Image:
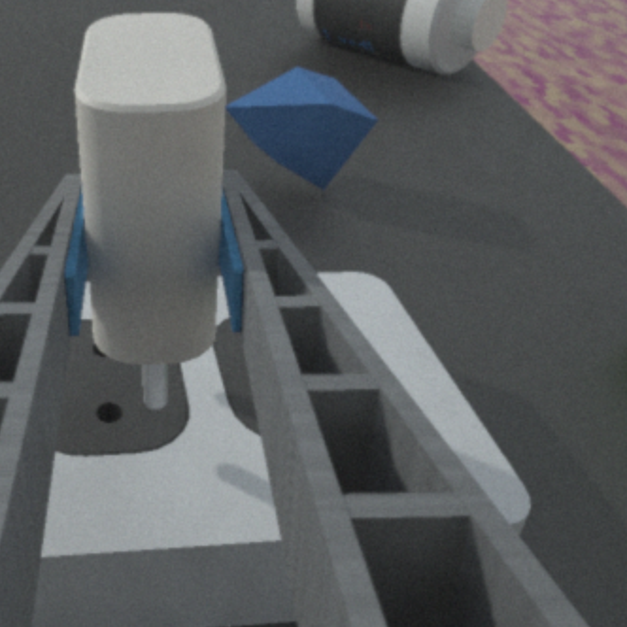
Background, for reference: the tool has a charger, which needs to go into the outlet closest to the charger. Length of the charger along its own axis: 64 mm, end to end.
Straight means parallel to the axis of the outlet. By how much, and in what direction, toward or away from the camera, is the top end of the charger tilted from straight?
3.2° toward the camera

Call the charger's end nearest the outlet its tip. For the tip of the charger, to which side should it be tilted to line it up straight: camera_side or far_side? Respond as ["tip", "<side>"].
["tip", "camera_side"]

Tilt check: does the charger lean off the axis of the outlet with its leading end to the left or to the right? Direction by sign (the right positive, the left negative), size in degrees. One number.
+2.4

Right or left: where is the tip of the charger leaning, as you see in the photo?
right

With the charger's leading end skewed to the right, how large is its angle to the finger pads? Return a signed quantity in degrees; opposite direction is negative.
-0.6

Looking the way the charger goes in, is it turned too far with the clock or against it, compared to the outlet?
With it

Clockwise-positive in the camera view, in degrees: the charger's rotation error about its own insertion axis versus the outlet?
5.3°

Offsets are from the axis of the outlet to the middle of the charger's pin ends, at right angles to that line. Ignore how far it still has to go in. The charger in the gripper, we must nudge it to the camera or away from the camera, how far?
Away from the camera, 5.9 mm.

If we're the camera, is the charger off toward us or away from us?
toward us

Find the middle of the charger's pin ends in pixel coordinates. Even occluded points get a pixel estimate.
(154, 364)

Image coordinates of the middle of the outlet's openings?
(106, 378)

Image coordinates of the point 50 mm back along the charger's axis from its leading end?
(150, 135)

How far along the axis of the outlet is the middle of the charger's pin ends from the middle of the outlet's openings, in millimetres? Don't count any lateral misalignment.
9.3 mm

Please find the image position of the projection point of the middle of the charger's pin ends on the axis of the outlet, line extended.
(106, 343)

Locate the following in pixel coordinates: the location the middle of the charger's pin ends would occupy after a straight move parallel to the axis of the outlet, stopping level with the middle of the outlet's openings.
(153, 400)

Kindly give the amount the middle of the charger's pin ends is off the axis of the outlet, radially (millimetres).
11.3 mm

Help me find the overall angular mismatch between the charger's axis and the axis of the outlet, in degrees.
3.9°
